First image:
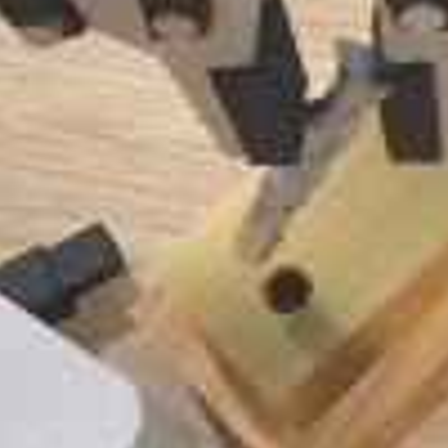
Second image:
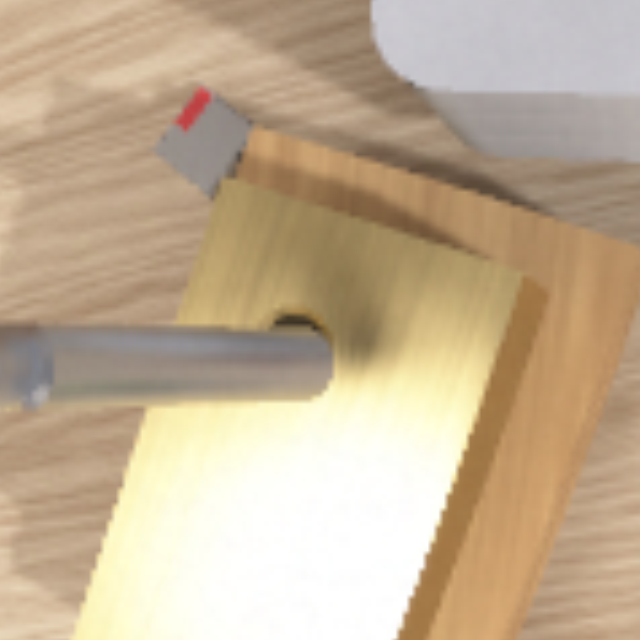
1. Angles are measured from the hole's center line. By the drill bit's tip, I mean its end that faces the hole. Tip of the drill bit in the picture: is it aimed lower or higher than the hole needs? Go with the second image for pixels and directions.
higher
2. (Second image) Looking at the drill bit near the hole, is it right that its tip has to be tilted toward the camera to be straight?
No
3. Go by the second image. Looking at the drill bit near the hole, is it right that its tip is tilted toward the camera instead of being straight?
Yes
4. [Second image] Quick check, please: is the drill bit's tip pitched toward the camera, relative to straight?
Yes
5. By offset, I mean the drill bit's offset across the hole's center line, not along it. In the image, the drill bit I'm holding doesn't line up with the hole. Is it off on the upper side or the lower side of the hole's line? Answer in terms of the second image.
lower
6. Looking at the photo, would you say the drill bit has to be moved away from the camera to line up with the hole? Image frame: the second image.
Yes
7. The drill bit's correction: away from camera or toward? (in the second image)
Away from the camera.
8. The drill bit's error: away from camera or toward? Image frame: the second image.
Toward the camera.
